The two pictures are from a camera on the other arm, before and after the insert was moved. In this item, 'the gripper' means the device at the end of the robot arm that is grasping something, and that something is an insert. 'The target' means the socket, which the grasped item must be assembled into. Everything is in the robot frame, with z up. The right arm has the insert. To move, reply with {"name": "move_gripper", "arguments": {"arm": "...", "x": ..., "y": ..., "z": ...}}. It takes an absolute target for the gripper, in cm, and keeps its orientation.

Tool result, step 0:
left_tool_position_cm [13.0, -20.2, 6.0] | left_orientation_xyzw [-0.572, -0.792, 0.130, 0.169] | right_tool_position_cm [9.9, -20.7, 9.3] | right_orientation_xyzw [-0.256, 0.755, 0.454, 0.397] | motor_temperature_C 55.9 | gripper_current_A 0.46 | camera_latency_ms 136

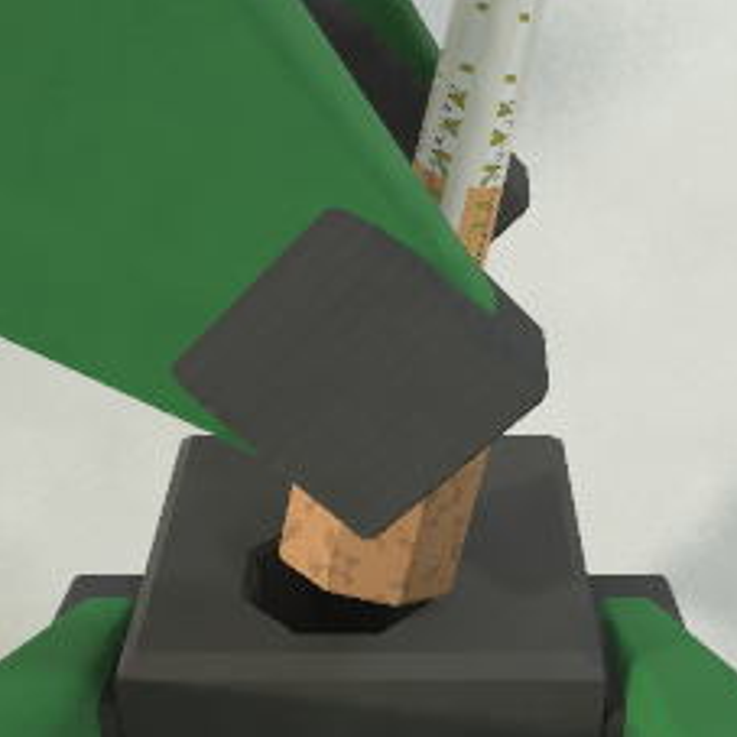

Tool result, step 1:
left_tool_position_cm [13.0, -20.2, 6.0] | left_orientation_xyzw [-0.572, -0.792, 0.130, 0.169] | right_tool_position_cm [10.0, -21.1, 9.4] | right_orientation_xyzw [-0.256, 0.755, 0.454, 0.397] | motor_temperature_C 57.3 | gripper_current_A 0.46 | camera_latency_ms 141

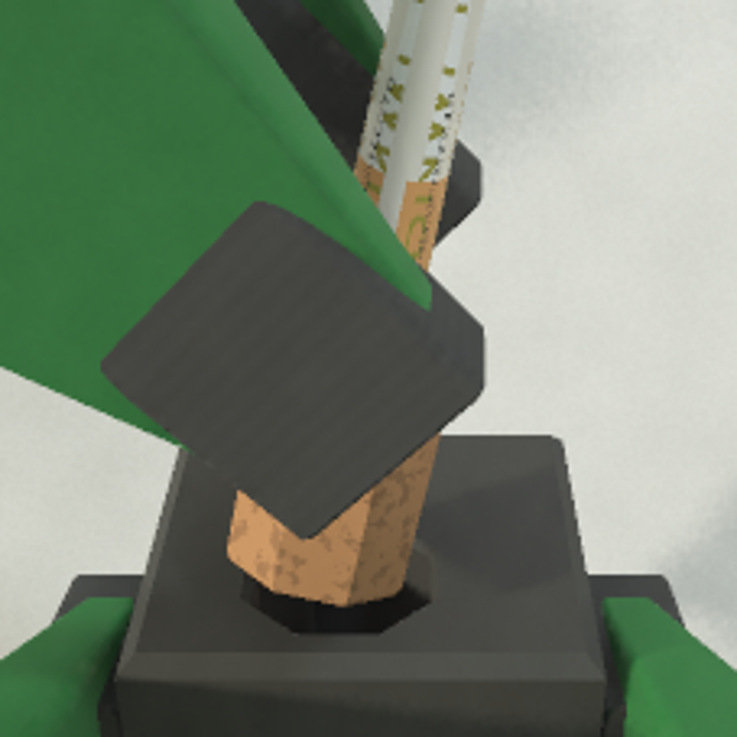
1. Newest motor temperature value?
57.3 C
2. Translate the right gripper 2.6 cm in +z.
{"name": "move_gripper", "arguments": {"arm": "right", "x": 10.0, "y": -21.1, "z": 12.0}}
